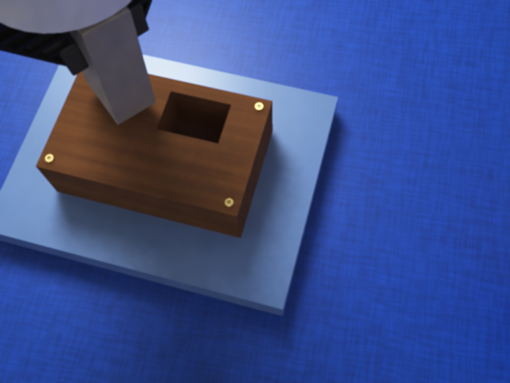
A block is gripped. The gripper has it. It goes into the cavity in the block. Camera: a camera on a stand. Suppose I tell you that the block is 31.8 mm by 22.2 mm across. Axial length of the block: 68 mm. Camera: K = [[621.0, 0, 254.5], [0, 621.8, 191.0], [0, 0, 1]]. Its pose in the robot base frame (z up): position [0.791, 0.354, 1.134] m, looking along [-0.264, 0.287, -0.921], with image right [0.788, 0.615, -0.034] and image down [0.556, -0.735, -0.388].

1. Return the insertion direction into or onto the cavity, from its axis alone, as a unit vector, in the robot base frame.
[0.00, 0.00, -1.00]

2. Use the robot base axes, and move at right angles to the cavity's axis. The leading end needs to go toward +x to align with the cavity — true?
Yes

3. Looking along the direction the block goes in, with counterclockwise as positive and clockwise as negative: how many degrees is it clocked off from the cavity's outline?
-39°

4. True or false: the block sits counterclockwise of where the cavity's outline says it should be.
False.

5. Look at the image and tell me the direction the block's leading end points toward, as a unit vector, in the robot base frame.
[0.01, -0.05, -1.00]

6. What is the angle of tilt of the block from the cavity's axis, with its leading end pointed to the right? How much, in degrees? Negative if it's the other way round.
-2

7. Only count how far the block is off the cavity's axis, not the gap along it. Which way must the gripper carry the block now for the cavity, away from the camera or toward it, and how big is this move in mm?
Toward the camera, 22.6 mm.

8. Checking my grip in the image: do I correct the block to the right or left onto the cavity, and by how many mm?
Right, 30.7 mm

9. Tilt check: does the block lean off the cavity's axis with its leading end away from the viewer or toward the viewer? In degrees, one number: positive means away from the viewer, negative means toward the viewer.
-2
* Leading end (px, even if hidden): [121, 92]
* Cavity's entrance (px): [194, 116]
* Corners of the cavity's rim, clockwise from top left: [170, 91], [231, 104], [218, 143], [156, 129]
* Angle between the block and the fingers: 5°
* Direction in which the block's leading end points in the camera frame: [0.01, 0.43, 0.90]
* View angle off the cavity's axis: 31°
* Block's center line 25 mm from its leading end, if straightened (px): [108, 64]
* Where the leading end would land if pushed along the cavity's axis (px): [124, 99]
